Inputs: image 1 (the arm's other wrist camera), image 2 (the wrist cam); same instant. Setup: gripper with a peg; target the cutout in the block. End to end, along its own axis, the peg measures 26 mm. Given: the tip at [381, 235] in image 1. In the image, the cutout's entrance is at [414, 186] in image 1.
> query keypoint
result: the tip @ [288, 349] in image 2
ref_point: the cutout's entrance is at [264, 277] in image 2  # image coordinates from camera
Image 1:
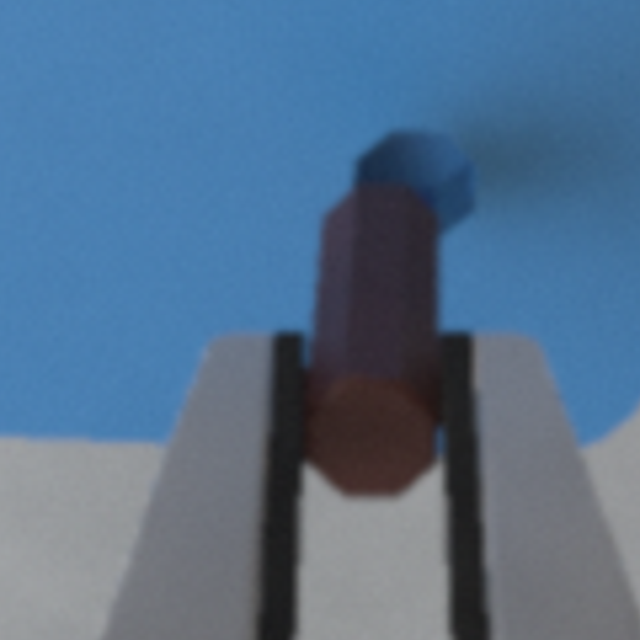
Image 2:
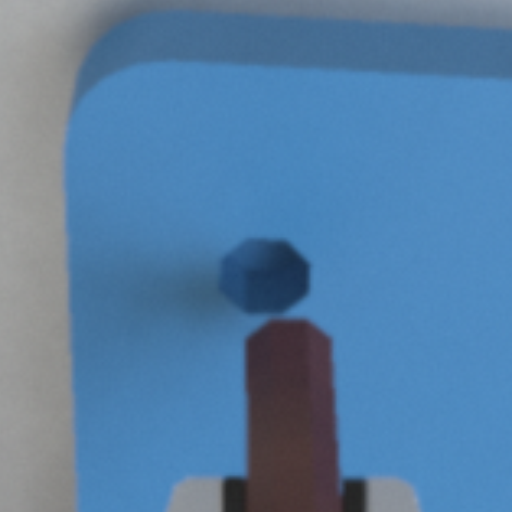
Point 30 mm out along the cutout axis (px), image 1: [420, 427]
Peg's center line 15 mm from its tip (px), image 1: [376, 345]
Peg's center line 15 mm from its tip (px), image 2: [292, 459]
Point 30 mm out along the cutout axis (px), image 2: [259, 479]
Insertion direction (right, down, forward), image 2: [-0.02, -0.67, 0.74]
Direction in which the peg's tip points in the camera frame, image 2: [-0.04, -0.71, 0.70]
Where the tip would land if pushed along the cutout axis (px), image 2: [288, 290]
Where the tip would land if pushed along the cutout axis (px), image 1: [381, 167]
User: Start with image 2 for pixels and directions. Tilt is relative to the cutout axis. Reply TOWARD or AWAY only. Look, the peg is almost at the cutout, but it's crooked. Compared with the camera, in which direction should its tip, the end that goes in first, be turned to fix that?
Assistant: AWAY
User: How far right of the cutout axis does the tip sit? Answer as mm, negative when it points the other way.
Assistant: 2.4
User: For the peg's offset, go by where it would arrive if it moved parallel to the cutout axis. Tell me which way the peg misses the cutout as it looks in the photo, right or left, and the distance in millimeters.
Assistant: Right, 2.4 millimeters
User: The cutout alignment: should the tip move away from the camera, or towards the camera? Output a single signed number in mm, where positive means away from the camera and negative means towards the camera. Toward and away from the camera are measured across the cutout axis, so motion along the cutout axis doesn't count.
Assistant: -1.5
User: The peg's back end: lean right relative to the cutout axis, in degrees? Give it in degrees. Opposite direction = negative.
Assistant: 2
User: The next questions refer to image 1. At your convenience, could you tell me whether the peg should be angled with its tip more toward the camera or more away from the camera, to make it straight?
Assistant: Toward
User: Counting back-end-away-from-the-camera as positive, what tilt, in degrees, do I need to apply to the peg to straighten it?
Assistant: 3 degrees
